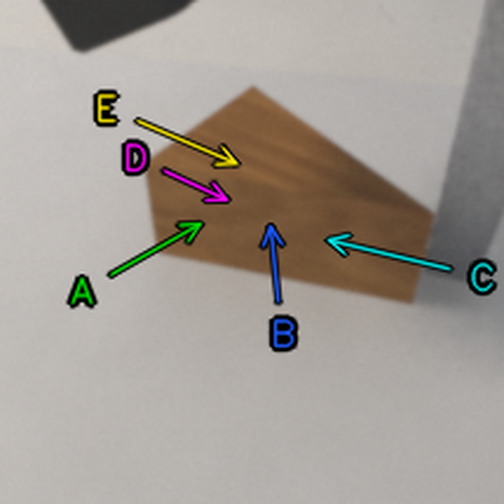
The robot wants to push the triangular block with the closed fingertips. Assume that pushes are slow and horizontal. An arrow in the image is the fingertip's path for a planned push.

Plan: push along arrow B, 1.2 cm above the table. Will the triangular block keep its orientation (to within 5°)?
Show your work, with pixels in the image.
The push goes from (278, 301) to (270, 226).
In the image, it goes mostly up.
The center of mass is at (270, 194). Projected to the push's height, it's at (270, 209).
The push's line passes through the center of mass.
Pushing up, through the center of mass, slides it with almost no turn.
Answer: Yes
